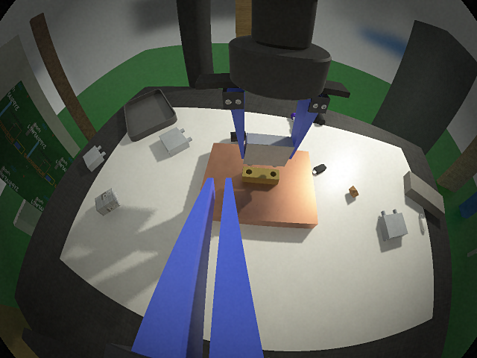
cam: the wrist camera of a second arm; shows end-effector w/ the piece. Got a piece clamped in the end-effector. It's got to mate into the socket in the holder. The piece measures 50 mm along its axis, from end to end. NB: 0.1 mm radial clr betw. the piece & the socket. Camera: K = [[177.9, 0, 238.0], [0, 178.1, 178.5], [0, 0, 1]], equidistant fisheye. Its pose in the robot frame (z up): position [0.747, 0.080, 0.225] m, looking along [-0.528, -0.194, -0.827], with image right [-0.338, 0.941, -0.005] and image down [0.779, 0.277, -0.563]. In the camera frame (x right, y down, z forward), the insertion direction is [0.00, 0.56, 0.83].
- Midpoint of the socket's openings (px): [261, 172]
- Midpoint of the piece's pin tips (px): [262, 164]
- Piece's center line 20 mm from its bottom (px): [265, 155]
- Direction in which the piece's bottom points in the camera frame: [-0.08, 0.47, 0.88]
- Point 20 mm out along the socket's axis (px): [262, 163]
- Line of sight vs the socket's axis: 37 degrees
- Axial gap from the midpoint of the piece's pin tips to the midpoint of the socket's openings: 13.1 mm
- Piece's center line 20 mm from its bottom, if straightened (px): [263, 154]
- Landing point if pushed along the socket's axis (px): [261, 170]
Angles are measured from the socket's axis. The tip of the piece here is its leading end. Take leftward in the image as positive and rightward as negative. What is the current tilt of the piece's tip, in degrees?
6°
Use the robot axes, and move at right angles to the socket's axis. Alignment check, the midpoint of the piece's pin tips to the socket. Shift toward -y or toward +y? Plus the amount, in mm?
0.7 mm +y
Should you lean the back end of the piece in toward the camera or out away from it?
away
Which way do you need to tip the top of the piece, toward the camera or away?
away
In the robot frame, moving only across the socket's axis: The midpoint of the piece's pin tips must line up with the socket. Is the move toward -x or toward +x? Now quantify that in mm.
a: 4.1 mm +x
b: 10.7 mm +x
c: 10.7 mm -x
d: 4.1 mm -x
a
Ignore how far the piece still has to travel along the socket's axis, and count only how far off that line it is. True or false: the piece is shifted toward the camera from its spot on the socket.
False
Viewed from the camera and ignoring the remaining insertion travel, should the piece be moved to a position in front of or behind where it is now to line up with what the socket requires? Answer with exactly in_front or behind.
in_front
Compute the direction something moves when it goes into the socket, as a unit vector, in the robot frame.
[0.00, 0.00, -1.00]
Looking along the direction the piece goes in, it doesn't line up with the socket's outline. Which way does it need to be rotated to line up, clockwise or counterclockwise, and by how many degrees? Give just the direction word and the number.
clockwise 6
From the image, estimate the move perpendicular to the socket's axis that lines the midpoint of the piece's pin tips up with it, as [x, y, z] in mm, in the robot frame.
[4.1, 0.7, 0.0]
